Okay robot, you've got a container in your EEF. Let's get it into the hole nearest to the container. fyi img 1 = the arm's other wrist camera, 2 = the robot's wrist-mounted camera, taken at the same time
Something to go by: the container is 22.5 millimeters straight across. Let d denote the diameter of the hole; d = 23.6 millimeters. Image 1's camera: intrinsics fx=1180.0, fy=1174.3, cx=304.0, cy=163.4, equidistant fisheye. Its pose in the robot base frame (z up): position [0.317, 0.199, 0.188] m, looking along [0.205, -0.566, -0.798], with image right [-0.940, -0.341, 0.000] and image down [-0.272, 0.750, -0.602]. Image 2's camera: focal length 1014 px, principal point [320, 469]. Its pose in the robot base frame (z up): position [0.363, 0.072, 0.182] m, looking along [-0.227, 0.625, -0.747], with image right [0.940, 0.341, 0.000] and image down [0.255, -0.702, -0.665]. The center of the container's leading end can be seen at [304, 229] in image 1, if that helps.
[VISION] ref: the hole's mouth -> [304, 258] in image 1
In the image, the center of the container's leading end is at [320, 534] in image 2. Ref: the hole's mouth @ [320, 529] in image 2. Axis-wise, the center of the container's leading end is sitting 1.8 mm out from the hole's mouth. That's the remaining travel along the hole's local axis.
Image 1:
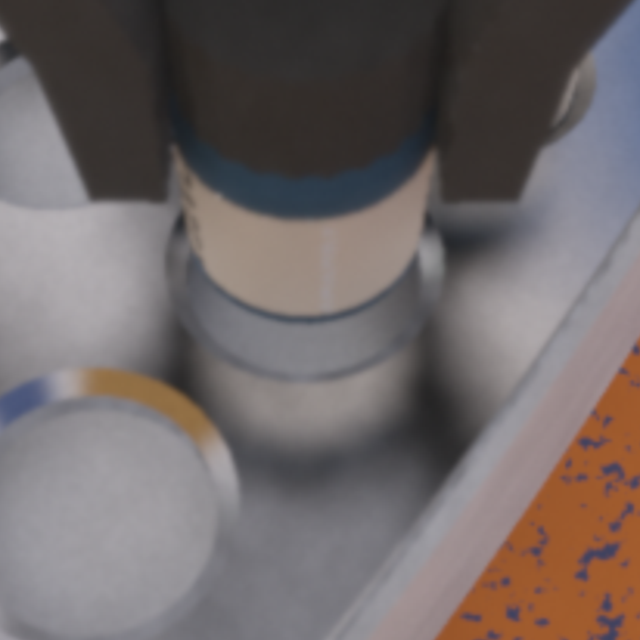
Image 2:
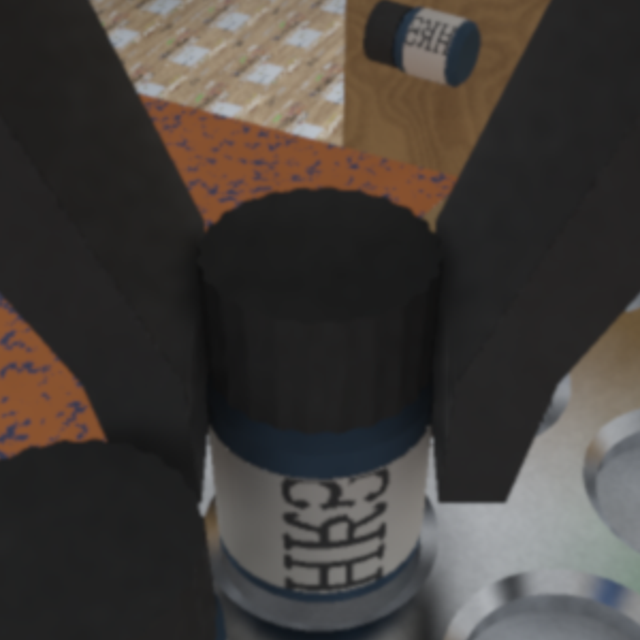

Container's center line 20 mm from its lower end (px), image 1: [304, 108]
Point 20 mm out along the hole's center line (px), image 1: [303, 131]
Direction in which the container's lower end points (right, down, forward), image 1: [0.00, 0.56, 0.83]
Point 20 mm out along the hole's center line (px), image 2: [320, 406]
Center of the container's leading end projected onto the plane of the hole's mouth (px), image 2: [320, 544]
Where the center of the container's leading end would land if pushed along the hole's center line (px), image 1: [304, 240]
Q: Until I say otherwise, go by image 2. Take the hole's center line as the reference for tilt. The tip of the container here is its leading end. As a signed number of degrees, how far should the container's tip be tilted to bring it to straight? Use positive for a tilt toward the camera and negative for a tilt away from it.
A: -3°
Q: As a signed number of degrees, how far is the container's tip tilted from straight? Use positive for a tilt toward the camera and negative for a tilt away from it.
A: +3°
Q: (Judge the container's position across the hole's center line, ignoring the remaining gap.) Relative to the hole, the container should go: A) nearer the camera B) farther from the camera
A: B
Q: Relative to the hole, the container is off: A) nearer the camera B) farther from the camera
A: A
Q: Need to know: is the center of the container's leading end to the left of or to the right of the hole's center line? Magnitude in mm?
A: 0.0 mm
